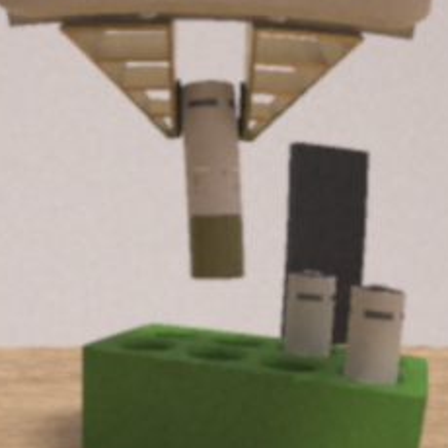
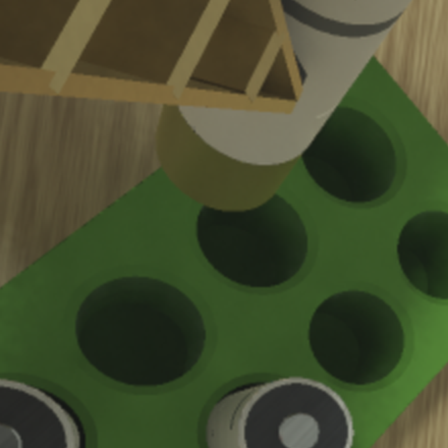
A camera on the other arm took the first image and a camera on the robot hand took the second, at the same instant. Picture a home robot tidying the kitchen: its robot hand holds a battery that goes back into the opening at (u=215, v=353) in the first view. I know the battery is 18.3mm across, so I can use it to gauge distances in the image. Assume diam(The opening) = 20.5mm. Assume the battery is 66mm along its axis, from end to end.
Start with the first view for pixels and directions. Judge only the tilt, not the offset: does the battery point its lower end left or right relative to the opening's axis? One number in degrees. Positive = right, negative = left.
5
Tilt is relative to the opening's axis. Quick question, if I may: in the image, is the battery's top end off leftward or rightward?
It is off 5° leftward.
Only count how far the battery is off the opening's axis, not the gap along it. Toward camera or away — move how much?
10.9 mm away from the camera.
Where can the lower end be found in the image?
(217, 277)
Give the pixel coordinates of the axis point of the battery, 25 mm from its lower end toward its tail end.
(214, 202)
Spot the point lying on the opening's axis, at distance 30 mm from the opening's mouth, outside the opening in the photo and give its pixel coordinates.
(219, 270)
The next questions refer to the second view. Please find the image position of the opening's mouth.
(255, 234)
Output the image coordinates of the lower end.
(221, 155)
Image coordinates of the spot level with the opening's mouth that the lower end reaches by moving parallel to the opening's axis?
(200, 201)
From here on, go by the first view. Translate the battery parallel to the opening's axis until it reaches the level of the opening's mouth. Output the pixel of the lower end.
(213, 359)
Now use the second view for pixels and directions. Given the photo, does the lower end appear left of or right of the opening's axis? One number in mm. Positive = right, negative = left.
-9.7
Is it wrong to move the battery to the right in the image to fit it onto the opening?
No
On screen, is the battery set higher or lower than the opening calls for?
higher
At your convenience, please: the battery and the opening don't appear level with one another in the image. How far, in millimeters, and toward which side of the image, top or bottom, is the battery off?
Toward the top, 4.8 mm
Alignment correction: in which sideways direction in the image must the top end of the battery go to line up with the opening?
Left
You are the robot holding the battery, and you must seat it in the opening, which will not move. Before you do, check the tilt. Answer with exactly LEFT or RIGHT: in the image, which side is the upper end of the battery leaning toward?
RIGHT
